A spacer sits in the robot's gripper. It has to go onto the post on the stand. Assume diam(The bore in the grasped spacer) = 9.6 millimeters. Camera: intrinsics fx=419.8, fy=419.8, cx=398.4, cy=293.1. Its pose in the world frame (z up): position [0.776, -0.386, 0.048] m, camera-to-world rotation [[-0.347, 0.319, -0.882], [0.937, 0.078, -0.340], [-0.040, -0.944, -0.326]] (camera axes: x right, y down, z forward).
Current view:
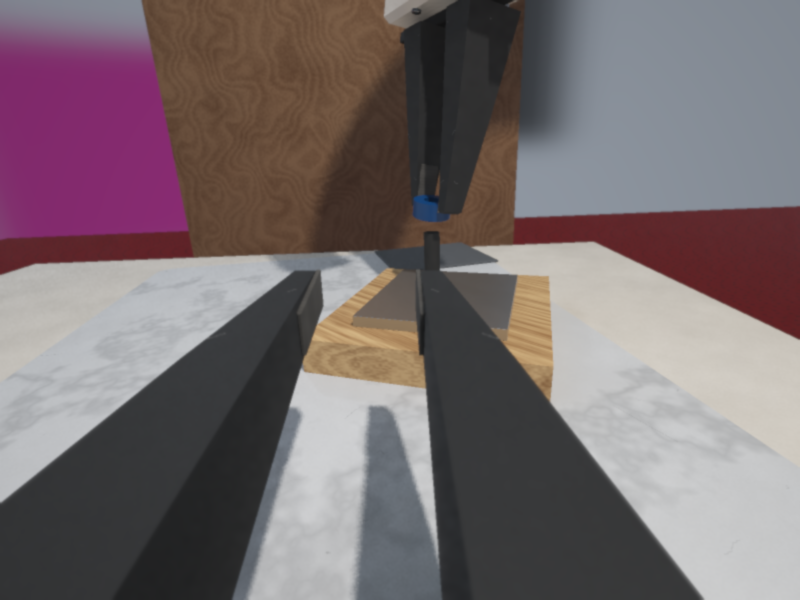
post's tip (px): (431, 232)
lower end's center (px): (431, 216)
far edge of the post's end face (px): (431, 230)
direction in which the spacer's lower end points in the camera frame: [-0.05, 0.88, 0.47]
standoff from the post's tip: 8.8 mm
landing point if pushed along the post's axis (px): (431, 232)
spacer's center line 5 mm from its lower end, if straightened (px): (431, 207)
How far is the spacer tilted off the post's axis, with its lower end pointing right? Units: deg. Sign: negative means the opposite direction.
-6
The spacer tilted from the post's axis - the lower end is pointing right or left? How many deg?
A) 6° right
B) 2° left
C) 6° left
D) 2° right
C
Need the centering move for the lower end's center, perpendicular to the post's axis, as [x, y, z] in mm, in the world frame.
[0.1, 0.1, 0.0]
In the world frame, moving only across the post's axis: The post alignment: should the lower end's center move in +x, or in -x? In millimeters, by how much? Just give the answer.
+x, 0.1 mm
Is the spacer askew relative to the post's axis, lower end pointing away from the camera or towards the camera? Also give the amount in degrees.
away, 8°
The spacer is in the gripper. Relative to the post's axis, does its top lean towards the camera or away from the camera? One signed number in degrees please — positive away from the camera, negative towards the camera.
-8
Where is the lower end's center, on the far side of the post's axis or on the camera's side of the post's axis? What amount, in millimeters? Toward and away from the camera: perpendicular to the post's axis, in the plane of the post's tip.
Unclear from this view: somewhere between 9.0 mm to the camera's side and 4.0 mm to the far side. I'd look again from closer, or from another side.
